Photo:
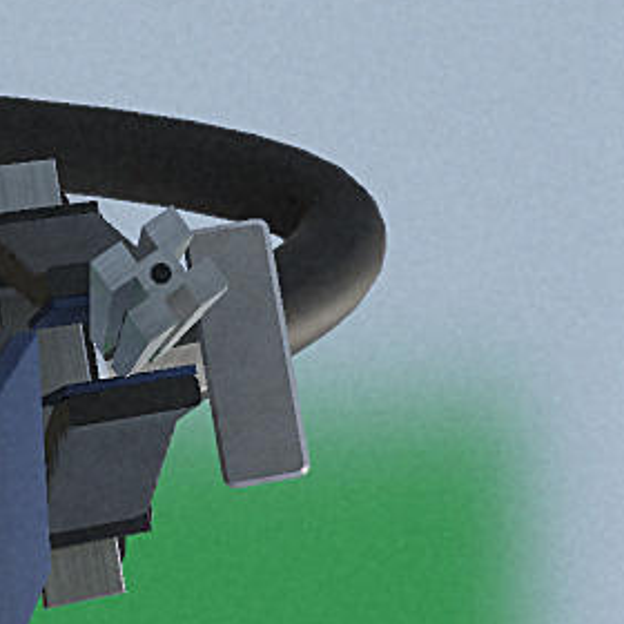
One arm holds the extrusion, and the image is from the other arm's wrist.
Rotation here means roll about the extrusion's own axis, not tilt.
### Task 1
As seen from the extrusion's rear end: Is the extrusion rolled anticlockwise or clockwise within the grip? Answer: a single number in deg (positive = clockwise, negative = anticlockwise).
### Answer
26
